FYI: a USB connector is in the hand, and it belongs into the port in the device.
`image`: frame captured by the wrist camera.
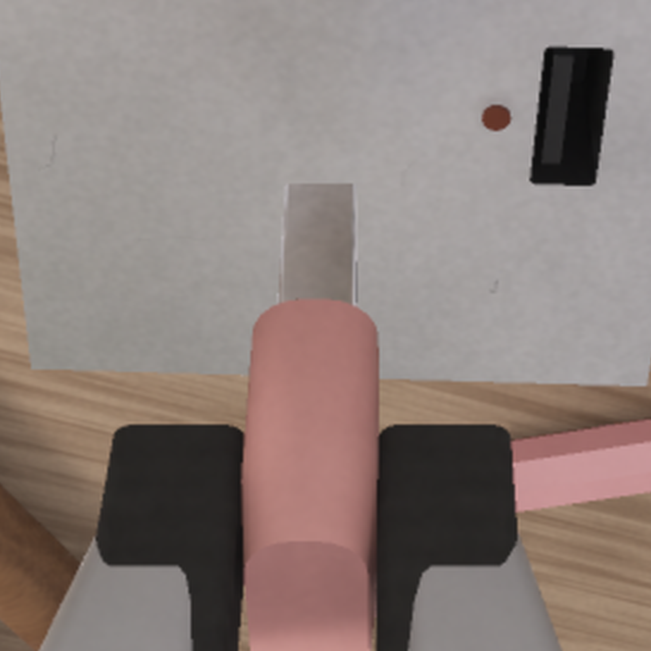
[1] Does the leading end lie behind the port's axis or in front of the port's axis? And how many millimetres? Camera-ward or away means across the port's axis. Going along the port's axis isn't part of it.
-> 0.2 mm behind
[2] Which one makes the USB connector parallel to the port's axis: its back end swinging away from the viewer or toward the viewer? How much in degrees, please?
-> 0°
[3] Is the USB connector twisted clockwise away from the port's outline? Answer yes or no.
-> No
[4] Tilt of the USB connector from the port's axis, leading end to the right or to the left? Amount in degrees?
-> 0°
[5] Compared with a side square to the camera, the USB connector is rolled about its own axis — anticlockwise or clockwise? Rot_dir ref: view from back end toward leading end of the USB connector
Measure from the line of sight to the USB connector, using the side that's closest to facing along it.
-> Anticlockwise
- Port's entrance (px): [570, 118]
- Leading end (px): [322, 251]
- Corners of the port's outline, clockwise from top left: [544, 46], [614, 48], [595, 186], [529, 184]
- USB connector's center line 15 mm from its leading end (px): [316, 421]
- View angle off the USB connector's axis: 43°
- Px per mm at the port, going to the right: 14.4
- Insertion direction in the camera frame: [0.00, -0.67, 0.74]
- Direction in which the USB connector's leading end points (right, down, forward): [0.00, -0.67, 0.74]
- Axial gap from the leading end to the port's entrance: 12.7 mm
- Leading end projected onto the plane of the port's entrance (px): [327, 128]
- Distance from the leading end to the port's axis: 16.9 mm
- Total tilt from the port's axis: 0°
